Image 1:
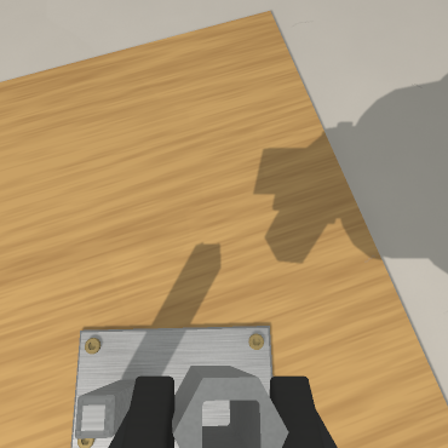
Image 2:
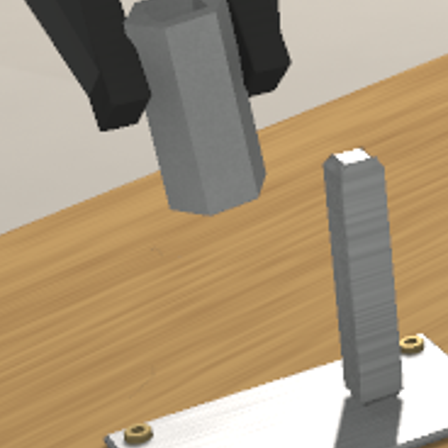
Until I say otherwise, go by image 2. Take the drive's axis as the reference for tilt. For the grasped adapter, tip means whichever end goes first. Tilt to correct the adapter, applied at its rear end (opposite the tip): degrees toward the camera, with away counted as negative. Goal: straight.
-2°
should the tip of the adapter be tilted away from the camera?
no
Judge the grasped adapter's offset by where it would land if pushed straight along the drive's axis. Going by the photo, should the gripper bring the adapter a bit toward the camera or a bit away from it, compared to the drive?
A bit away from the camera, 12.6 mm.
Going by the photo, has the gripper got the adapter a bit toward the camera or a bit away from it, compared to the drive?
A bit toward the camera, 12.6 mm.
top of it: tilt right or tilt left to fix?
right
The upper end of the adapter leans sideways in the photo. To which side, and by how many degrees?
Left, 6°
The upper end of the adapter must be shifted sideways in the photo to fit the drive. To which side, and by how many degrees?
Right, 6°
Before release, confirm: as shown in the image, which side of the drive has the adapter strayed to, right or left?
Left
